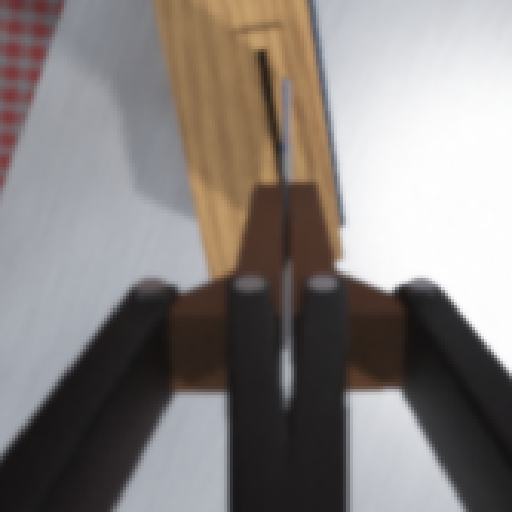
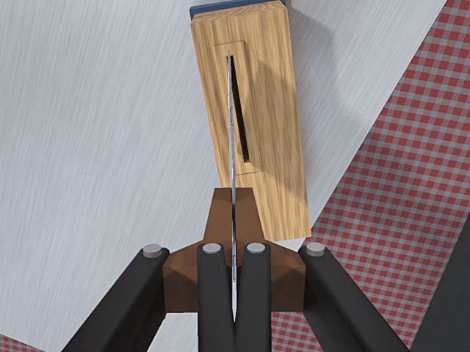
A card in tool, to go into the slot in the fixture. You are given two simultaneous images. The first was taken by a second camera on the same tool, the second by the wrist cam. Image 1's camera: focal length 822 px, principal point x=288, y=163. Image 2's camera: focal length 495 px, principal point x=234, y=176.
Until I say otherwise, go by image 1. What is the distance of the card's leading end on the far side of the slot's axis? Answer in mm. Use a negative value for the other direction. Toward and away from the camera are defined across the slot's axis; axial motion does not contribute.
+7.4
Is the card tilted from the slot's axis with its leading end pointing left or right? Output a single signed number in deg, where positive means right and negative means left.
+1
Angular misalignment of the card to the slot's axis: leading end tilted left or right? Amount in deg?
Right, 1°
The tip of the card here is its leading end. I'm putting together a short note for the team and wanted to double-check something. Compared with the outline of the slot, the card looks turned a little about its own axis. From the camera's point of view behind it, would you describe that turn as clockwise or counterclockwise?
Clockwise
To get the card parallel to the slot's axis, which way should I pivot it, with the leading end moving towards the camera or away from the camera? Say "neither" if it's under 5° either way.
Towards
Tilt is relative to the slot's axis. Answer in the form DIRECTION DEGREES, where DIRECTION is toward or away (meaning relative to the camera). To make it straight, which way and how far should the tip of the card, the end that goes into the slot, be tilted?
toward 12
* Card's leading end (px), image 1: x=290, y=172
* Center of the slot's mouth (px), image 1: x=275, y=139
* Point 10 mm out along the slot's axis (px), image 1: x=275, y=148
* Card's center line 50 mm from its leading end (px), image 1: x=288, y=193
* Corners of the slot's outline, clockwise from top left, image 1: x=255, y=50, x=265, y=49, x=294, y=222, x=285, y=224
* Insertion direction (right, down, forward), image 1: [0.00, -0.28, 0.96]
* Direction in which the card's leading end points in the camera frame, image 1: [0.02, -0.09, 1.00]
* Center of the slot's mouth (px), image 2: x=238, y=112
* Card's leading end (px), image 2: x=229, y=104
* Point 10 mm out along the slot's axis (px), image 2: x=239, y=118
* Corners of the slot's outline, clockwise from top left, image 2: x=226, y=56, x=233, y=55, x=250, y=162, x=243, y=163
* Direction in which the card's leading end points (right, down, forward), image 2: [-0.03, -0.60, 0.80]
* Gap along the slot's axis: 10.4 mm
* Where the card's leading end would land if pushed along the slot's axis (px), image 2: x=229, y=97
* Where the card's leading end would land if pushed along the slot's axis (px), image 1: x=290, y=162
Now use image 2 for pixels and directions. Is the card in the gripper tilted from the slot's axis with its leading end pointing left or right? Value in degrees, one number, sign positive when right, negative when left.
0
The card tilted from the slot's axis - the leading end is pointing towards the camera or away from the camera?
Towards
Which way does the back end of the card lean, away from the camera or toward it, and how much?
Away from the camera, 12 degrees.
